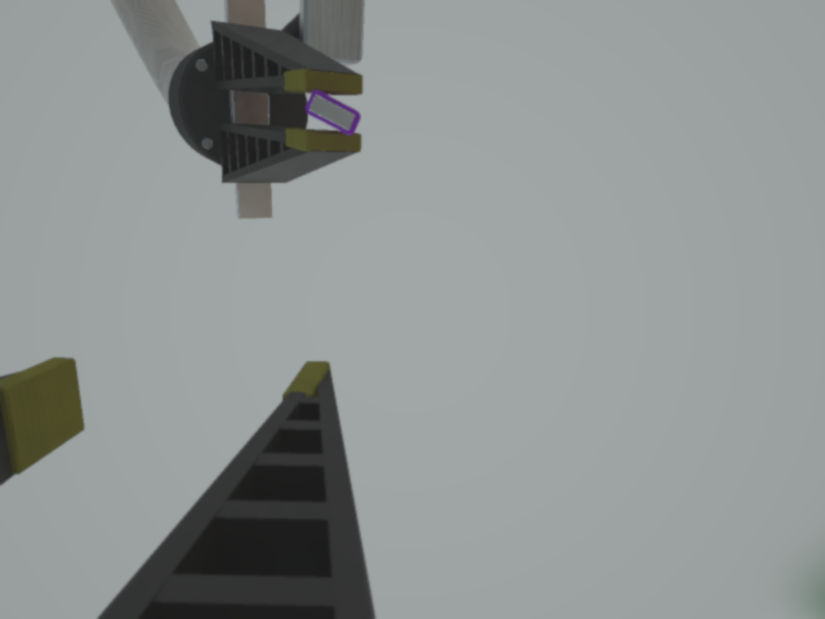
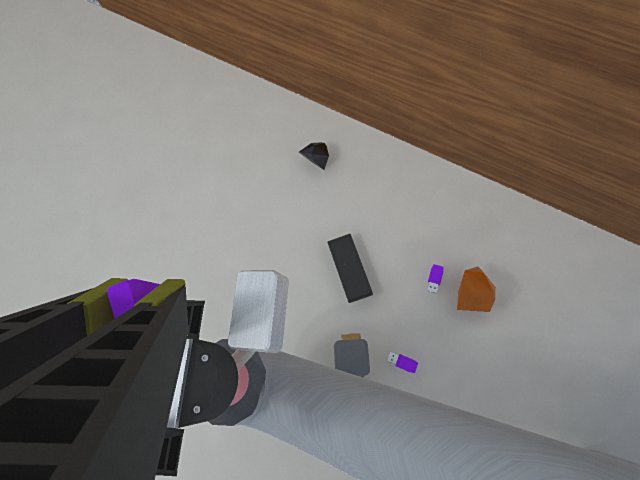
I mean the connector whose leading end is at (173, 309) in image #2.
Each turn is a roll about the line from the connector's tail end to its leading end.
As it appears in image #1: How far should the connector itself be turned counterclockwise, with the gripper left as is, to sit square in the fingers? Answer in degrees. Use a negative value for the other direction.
23
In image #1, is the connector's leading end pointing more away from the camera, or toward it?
Toward
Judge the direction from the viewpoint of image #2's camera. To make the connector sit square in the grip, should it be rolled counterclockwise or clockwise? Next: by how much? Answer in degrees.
23° clockwise
